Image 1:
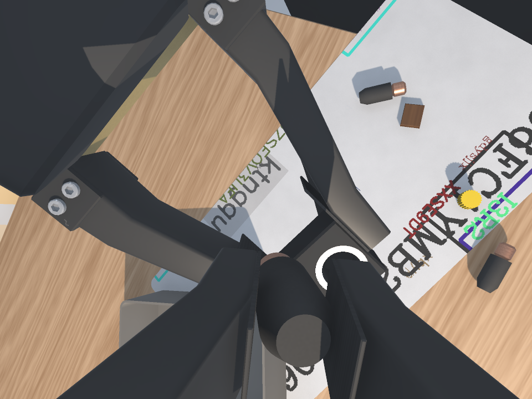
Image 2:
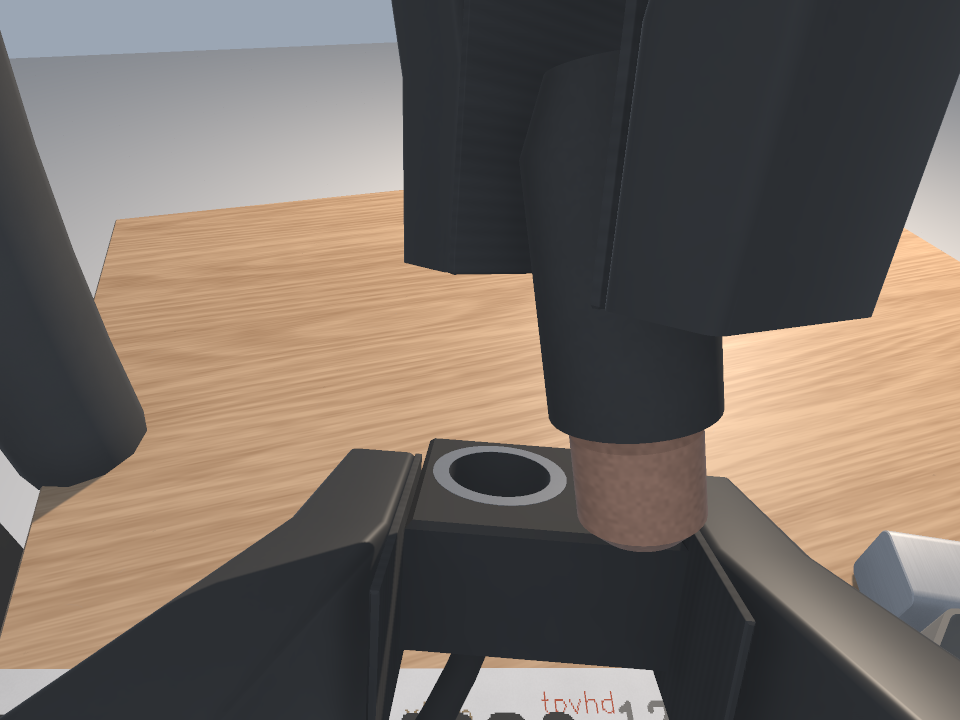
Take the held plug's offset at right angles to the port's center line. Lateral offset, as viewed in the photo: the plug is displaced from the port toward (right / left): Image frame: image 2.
Right
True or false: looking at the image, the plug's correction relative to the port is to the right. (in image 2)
False
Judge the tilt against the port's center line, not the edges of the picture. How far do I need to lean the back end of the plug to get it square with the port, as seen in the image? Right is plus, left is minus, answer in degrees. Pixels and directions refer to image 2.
12°
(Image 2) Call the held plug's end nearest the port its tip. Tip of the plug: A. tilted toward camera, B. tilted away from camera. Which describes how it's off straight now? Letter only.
B
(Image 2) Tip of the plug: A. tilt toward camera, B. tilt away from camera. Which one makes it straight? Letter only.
A
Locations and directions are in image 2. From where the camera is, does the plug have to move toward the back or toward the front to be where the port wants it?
back
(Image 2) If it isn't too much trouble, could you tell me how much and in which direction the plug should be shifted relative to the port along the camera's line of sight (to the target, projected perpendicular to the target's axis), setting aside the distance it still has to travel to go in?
15.5 mm away from the camera
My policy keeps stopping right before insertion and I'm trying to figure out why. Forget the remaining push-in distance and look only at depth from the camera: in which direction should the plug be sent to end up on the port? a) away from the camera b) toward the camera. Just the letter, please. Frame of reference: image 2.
a
